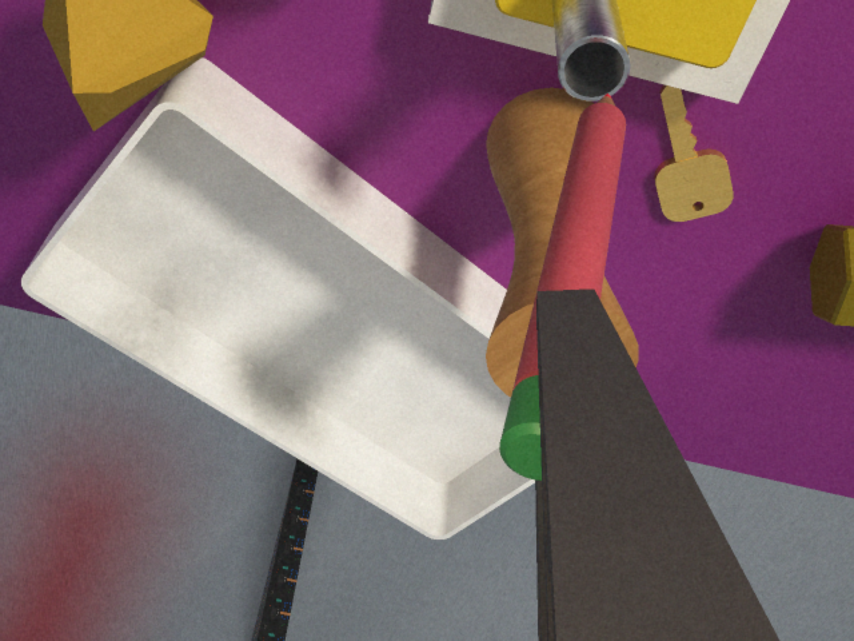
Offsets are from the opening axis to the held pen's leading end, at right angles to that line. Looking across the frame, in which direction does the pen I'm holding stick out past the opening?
To the right.

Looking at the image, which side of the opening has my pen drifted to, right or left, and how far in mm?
Right, 2 mm

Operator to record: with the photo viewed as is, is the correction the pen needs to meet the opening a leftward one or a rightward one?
Leftward

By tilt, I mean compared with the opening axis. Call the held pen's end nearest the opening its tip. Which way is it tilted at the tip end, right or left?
right

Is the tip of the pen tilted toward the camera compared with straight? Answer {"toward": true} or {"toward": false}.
{"toward": false}

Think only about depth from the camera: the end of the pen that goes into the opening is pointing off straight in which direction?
Away from the camera

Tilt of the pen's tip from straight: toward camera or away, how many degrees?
Away, 6°
